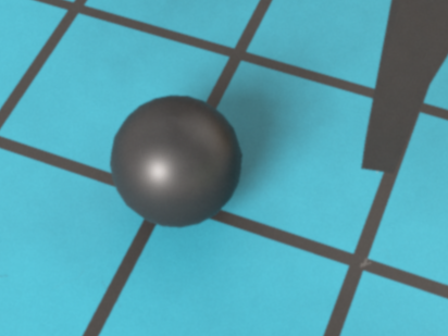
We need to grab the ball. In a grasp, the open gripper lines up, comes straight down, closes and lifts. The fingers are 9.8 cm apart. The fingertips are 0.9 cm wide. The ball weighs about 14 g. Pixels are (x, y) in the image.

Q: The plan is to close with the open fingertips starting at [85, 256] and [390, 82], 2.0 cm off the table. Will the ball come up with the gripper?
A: No
